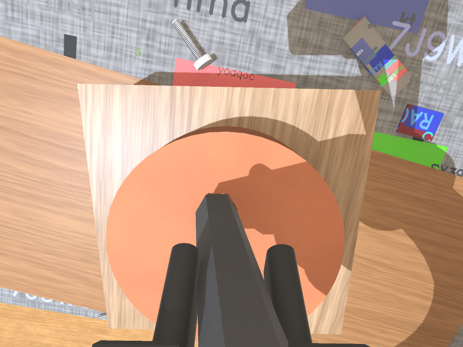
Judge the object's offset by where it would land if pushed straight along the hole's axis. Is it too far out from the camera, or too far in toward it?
Too far in toward the camera, 4 mm.
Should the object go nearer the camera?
No
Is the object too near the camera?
Yes
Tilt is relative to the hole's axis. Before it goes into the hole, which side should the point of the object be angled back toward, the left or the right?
It should be angled back toward the right.
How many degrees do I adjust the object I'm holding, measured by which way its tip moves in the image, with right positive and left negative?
9°
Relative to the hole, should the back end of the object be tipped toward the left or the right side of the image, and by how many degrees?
Toward the left side, 9 degrees
